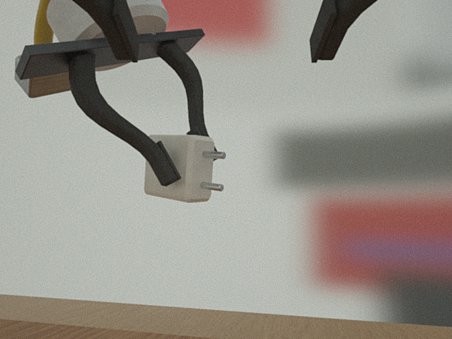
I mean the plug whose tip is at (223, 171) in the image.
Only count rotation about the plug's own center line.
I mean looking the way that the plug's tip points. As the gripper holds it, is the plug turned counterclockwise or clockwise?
Counterclockwise
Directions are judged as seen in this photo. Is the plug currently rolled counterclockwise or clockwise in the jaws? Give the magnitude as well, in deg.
22 deg clockwise
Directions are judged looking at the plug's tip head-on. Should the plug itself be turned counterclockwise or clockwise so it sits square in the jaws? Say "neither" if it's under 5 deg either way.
Counterclockwise
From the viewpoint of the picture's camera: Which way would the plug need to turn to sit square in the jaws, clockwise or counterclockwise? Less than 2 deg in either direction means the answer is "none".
Counterclockwise
